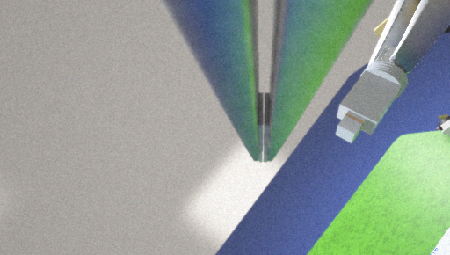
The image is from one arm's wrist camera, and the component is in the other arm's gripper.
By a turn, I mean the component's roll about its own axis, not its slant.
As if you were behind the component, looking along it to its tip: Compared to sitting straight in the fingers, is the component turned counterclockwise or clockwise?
Clockwise
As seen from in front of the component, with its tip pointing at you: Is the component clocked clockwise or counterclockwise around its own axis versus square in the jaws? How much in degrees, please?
Counterclockwise, 30 deg
